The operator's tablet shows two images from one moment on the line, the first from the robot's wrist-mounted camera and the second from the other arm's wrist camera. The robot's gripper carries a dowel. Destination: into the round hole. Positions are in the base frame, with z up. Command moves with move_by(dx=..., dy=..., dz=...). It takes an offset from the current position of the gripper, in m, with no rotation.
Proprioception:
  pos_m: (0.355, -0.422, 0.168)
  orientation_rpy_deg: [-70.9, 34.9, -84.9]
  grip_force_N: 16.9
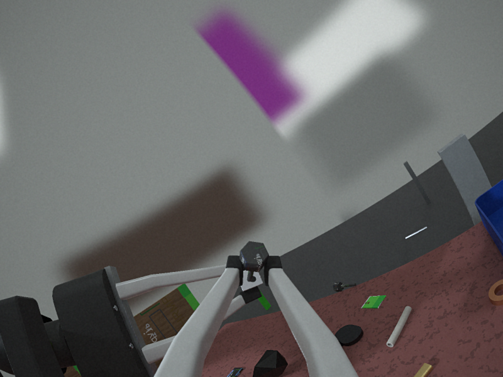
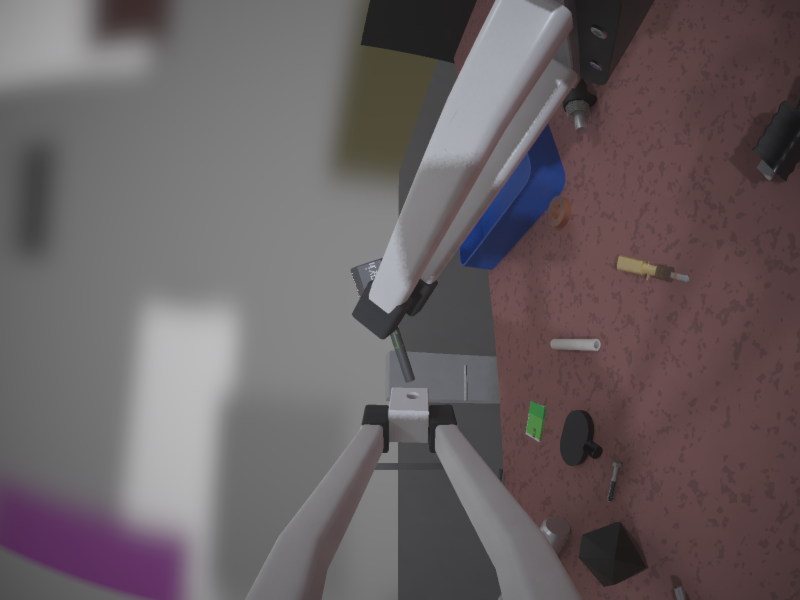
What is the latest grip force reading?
16.9 N
